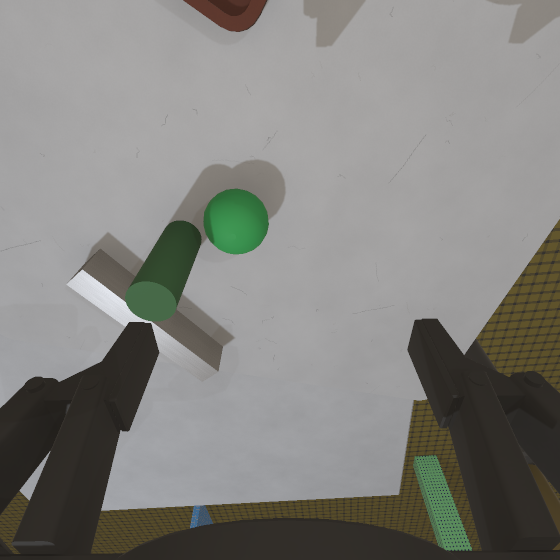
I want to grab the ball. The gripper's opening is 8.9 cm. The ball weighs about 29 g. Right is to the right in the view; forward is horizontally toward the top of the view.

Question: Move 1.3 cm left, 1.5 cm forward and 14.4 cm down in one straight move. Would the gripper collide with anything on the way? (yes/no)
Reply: no
